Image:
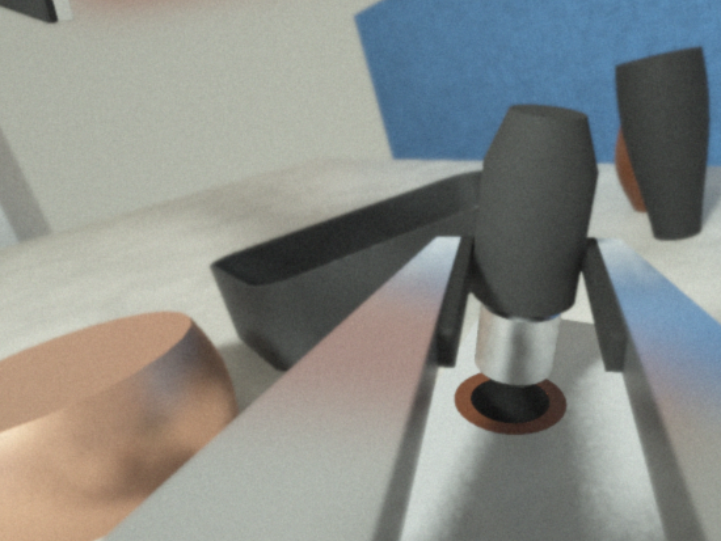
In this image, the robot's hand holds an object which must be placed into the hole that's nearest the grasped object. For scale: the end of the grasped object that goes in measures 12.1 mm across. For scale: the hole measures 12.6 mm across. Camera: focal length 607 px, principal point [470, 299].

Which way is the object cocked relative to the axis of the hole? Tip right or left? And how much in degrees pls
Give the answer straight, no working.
4° left
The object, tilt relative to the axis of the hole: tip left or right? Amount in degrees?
4° left
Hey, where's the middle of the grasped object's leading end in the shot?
[511, 372]
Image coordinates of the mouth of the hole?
[510, 399]
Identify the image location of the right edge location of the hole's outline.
[549, 402]
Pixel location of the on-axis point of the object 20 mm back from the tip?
[528, 253]
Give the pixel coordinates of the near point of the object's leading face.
[510, 387]
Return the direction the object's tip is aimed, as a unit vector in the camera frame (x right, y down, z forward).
[-0.09, 0.89, 0.45]
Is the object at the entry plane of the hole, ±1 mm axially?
No
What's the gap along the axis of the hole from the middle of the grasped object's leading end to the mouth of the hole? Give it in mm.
5 mm
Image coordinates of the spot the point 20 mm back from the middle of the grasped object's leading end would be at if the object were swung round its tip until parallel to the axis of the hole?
[519, 252]
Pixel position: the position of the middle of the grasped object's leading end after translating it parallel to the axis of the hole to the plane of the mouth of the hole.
[510, 399]
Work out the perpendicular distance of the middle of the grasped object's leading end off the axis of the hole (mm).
0
